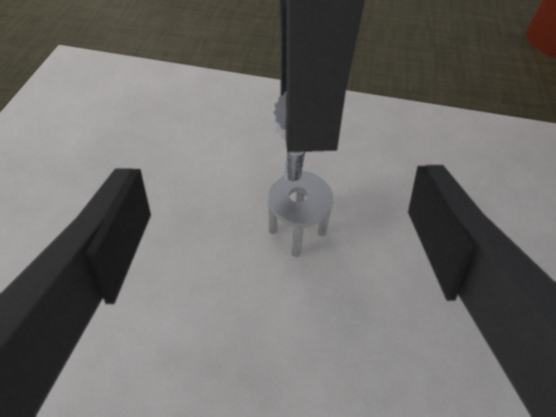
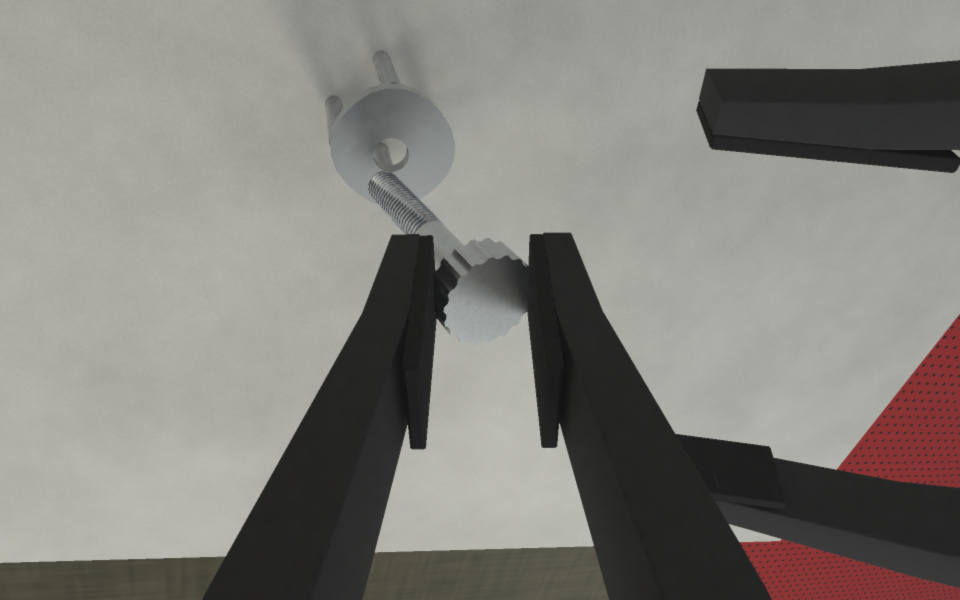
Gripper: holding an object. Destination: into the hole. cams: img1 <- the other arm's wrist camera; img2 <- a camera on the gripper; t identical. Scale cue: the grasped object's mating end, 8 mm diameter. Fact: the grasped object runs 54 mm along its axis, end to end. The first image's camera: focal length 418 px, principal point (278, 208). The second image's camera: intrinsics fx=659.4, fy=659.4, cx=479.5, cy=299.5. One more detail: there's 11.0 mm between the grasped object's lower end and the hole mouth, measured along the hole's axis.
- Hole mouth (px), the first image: (298, 194)
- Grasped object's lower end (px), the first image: (292, 174)
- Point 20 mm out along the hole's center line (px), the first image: (300, 168)
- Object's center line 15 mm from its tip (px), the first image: (294, 160)
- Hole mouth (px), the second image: (391, 155)
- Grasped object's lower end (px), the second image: (382, 185)
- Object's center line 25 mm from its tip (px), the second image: (424, 230)
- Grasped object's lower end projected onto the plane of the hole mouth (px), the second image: (378, 166)
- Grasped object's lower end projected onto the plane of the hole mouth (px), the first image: (291, 188)
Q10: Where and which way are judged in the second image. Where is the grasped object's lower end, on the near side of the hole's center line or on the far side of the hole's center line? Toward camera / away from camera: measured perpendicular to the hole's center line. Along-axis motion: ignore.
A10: Far side
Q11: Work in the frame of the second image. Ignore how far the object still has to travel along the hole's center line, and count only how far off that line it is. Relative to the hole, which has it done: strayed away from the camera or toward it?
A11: away
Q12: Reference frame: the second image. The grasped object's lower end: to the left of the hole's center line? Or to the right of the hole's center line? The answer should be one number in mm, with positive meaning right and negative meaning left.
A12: -4.0
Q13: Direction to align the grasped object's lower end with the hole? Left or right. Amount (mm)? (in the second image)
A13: 4.0 mm right
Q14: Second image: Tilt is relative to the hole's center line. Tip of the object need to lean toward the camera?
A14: No
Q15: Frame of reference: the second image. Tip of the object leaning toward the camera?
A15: Yes
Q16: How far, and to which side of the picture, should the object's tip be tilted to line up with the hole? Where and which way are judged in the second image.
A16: 15° to the right
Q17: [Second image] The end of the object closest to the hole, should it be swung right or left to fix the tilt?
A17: It should be swung right.
